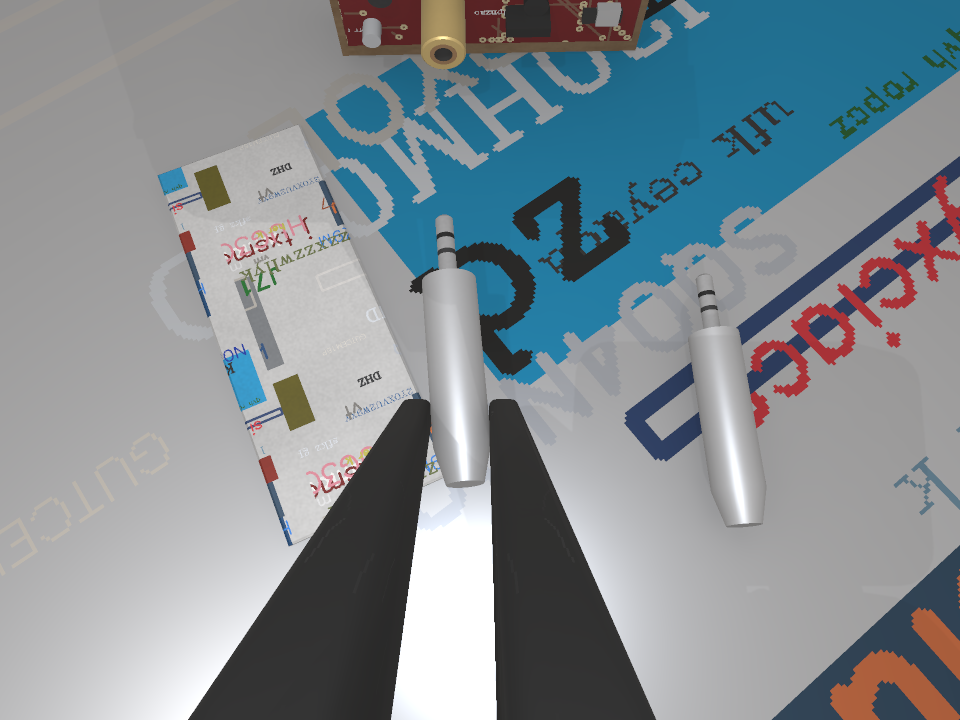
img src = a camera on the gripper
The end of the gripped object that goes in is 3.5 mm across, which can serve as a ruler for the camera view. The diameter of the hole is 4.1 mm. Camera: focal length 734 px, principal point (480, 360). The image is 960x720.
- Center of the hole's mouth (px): (443, 54)
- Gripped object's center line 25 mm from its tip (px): (453, 333)
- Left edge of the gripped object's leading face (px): (437, 217)
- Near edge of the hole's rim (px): (443, 47)
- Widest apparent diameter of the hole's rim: 18 px
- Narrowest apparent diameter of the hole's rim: 13 px
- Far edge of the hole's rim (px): (443, 61)
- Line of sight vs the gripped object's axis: 59°
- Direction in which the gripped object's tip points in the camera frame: [-0.09, -0.94, 0.33]
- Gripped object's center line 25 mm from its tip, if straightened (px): (444, 333)
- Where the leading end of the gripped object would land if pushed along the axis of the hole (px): (442, 47)
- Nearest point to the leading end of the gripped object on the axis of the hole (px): (444, 223)
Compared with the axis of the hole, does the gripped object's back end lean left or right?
Right
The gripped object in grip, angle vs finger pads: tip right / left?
Left
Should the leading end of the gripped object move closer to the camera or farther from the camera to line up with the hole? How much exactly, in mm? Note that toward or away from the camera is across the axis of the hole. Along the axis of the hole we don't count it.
2 mm farther
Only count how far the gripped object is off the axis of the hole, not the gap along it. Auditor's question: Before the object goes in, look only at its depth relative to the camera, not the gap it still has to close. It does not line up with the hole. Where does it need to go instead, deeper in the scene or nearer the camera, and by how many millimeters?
Deeper in the scene, 2 mm
